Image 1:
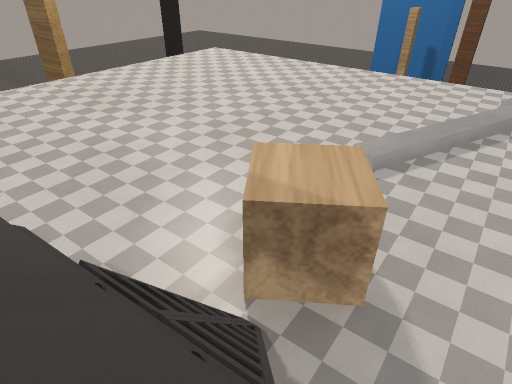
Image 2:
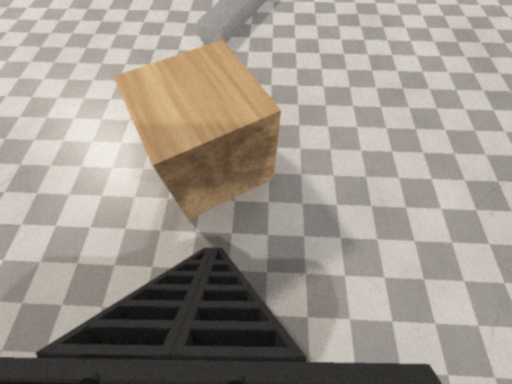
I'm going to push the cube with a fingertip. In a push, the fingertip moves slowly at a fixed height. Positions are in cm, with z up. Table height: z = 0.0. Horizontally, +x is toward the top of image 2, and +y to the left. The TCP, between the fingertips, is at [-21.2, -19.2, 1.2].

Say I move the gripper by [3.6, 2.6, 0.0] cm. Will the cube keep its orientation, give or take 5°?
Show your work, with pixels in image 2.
The push goes from [213, 259] to [172, 195].
In image 2, it goes mostly up.
The center of mass is at [204, 134]. Projected to the push's height, it's at [209, 152].
The push's line passes left of the center of mass.
Pushing up, left of the center of mass, turns it clockwise.
Answer: No

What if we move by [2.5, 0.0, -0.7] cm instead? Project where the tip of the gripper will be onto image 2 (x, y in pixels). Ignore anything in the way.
[219, 217]
